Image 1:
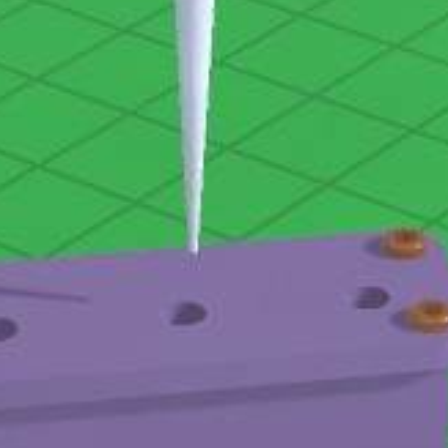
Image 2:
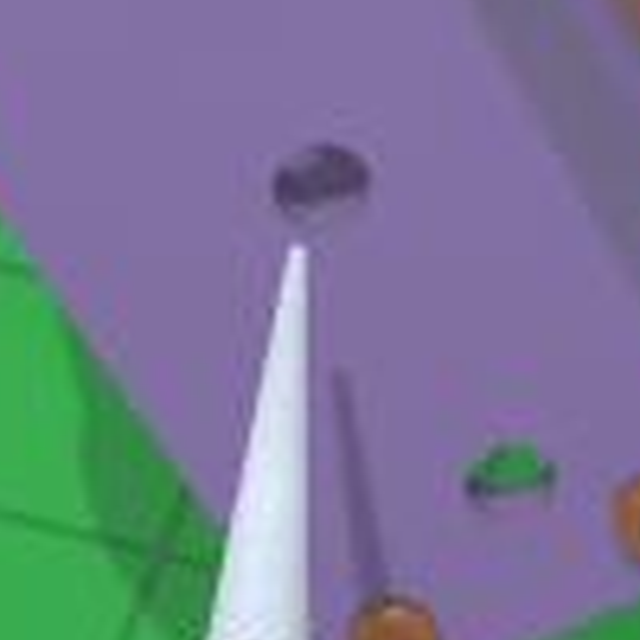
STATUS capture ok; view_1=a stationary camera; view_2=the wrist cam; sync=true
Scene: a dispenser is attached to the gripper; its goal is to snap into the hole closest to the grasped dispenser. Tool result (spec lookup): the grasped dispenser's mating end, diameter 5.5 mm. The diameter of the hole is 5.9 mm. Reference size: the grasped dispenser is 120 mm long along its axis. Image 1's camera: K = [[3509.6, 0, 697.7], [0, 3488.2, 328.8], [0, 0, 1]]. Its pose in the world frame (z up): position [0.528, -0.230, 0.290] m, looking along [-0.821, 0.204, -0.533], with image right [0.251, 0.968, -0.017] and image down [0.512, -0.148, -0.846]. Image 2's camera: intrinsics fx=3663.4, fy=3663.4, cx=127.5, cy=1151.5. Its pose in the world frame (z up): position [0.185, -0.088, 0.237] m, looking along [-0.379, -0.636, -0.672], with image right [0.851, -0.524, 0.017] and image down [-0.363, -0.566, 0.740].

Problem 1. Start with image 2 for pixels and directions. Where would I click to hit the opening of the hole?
[322, 189]
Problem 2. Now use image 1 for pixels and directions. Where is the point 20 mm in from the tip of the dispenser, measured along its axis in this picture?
[193, 111]
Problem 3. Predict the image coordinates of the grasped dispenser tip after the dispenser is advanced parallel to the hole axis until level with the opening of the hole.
[194, 308]
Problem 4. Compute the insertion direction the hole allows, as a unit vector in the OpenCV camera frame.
[-0.05, 0.85, 0.52]
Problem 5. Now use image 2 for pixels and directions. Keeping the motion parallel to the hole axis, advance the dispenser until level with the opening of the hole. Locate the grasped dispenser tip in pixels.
[296, 176]
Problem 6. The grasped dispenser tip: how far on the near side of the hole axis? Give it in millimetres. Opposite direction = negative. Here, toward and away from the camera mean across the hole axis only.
0.9
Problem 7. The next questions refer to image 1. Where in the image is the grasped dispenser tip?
[192, 251]
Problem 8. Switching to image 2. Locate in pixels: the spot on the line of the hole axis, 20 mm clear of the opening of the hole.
[328, 372]
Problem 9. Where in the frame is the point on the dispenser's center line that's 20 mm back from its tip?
[278, 446]
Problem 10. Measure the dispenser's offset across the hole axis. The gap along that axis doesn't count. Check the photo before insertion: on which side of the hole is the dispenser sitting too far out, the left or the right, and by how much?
The left, 1.5 mm
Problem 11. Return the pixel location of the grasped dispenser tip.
[297, 253]
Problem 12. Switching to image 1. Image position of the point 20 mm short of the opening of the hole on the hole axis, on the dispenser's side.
[179, 180]
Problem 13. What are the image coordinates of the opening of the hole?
[183, 313]
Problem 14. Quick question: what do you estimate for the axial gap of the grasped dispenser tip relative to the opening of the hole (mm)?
8.8
